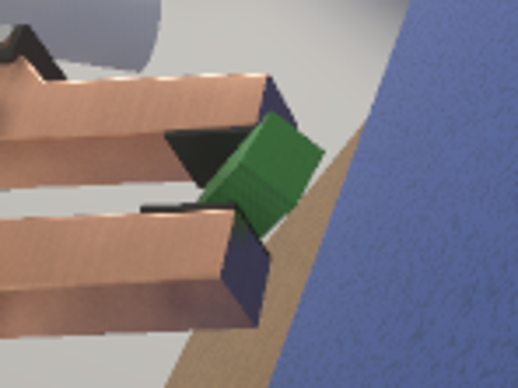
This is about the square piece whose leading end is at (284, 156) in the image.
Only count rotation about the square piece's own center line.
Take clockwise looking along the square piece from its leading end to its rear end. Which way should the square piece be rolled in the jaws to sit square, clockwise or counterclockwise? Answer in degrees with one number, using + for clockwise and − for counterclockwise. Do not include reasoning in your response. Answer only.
-16
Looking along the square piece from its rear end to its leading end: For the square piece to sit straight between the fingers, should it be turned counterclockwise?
No
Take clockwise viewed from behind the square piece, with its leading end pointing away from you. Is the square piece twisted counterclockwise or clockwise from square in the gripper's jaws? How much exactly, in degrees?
Counterclockwise, 16°
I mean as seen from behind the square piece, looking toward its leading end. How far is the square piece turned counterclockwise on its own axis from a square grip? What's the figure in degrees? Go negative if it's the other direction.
16
